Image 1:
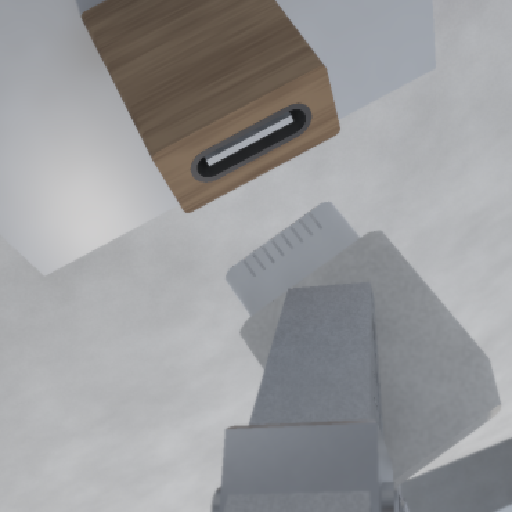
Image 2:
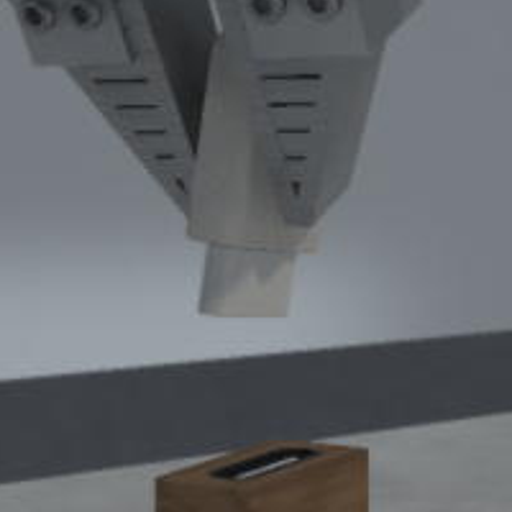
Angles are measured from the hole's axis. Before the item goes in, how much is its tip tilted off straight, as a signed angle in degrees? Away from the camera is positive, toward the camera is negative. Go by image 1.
-7°

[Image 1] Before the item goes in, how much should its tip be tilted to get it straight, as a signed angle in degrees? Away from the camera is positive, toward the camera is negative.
+7°

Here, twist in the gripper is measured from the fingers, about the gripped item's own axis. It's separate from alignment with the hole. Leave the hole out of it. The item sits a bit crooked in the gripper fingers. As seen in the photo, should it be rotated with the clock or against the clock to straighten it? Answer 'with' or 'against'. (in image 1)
with

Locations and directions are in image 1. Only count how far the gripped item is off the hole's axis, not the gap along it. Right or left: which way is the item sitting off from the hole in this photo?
left

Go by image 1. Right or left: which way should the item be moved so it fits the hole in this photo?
right

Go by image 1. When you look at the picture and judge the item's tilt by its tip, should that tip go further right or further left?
The tip should go further right.

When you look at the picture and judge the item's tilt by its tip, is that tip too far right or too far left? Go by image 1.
The tip is too far left.

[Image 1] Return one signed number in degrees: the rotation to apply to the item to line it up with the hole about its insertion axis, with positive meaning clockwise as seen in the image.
4

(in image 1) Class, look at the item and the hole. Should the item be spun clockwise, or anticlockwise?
clockwise

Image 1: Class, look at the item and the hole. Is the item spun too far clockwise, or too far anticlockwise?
anticlockwise
